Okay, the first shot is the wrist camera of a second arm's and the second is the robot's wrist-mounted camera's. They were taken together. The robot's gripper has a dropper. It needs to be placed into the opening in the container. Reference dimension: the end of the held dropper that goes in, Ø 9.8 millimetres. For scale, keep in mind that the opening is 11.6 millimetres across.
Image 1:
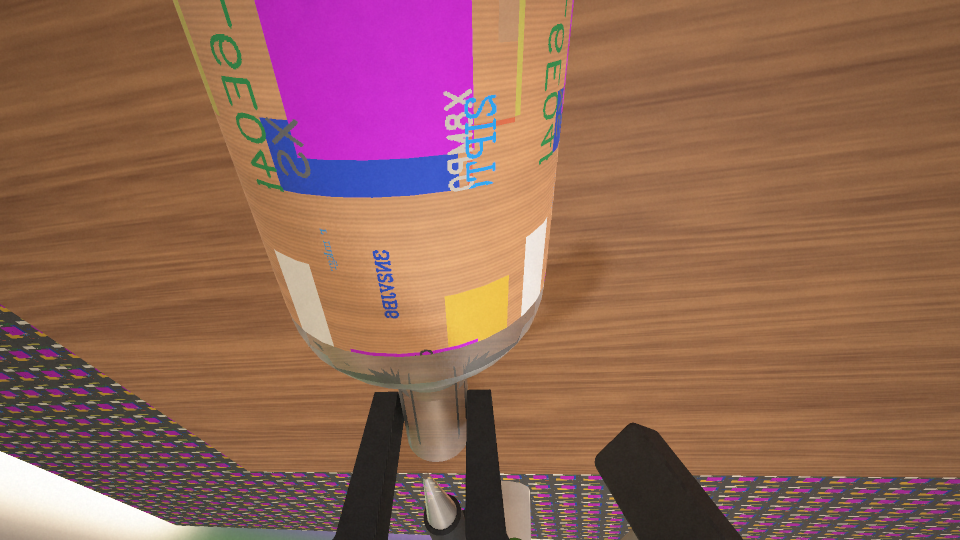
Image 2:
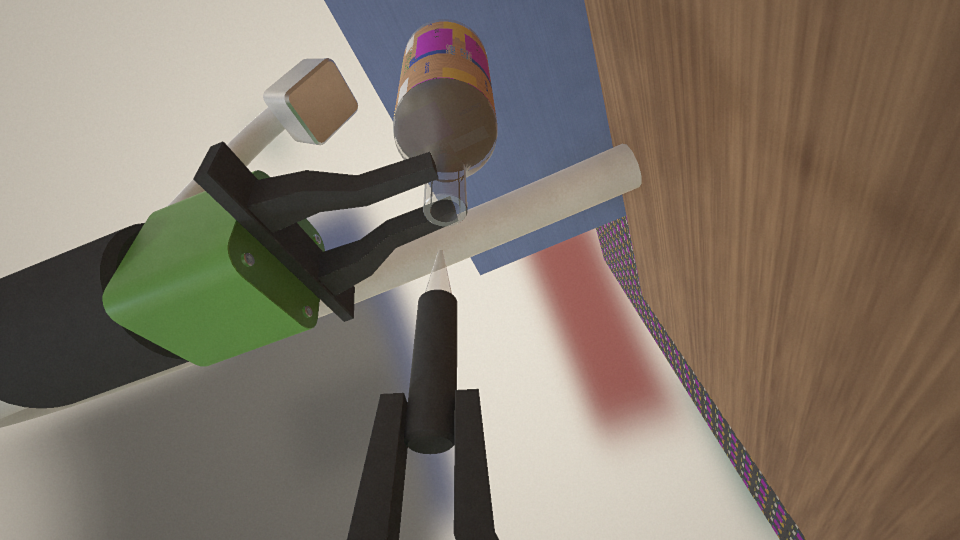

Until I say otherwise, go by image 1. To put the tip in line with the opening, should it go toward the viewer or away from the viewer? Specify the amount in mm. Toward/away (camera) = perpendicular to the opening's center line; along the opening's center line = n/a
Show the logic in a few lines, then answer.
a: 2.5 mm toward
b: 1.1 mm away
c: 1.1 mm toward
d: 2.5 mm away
Image 1: tip at (425, 475), opening at (438, 432)
Image 2: tip at (440, 251), opening at (445, 211)
Let g be the gap along the axis, d the offset away from image 1's camera, and s the offset to the right in image 1
s ≈ -5.2 mm
In image 1 it looks 10.8 mm out along the axis: 0.55 g - 0.83 d - 0.03 s = 10.8
In image 2 it looks -1.7 mm across the axis (right is positive): 0.99 d - 0.14 s = -1.7
Solving: g = 15.7 mm, d = -2.5 mm
Final answer: d
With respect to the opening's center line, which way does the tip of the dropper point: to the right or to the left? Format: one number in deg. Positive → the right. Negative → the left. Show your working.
Tip at (425, 475)
30 mm back along its center line: (445, 520)
If it were straight, that would be at (433, 523)
The difference has a component of 11.8 px to the right
At about 3.06 px/mm, that's 11.8 / 3.06 = 3.9 mm
Its tail end leans asin(3.9 / 30) = 7° that way, so its tip points to the left
Final answer: -7
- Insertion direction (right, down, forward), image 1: [-0.01, -0.83, -0.56]
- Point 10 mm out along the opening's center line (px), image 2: (445, 230)
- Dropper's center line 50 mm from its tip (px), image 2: (434, 372)
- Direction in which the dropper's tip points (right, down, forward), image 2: [-0.03, -0.69, 0.73]
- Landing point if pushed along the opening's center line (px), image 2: (441, 221)
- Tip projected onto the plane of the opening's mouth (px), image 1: (420, 444)
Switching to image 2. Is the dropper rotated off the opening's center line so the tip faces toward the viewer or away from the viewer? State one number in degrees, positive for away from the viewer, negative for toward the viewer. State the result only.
7
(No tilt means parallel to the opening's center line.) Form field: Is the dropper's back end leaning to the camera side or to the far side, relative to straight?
The back end leans 7° to the camera side.
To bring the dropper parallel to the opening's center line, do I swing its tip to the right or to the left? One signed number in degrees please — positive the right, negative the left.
-1
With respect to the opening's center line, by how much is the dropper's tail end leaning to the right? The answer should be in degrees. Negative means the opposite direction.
-1
